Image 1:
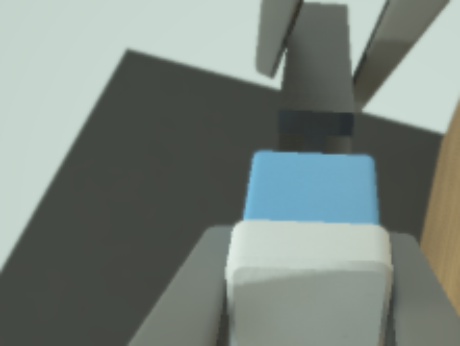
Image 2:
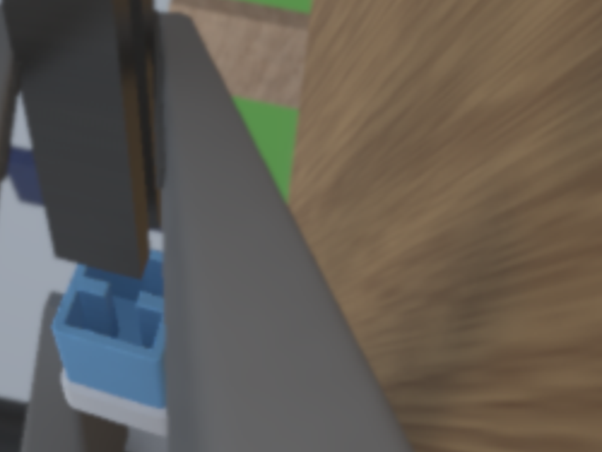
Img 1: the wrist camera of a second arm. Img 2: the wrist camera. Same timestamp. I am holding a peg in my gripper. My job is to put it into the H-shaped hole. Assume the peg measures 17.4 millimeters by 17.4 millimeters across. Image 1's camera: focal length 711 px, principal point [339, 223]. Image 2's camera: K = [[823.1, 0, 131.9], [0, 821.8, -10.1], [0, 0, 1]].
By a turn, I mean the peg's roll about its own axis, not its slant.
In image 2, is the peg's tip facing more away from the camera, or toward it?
away
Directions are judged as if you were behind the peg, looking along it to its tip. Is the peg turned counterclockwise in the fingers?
no
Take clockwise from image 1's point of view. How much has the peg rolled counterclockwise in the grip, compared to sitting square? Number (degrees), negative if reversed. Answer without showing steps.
18.7
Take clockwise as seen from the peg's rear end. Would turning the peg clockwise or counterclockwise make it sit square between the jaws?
counterclockwise
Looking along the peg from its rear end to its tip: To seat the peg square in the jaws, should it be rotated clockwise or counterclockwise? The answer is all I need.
counterclockwise
